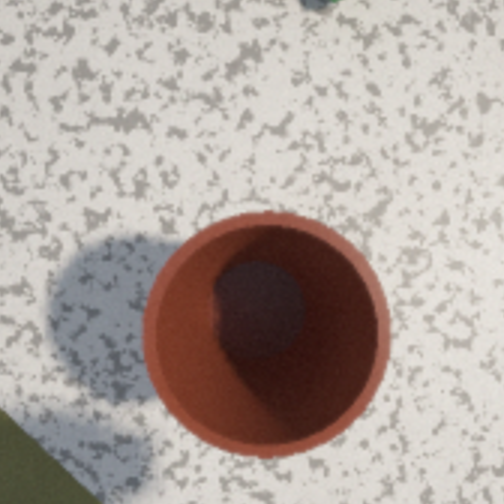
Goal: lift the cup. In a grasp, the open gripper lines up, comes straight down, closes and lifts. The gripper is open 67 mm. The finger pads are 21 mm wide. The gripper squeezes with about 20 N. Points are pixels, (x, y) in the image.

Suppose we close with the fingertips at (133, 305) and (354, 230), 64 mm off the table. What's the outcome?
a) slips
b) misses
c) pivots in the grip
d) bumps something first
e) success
e
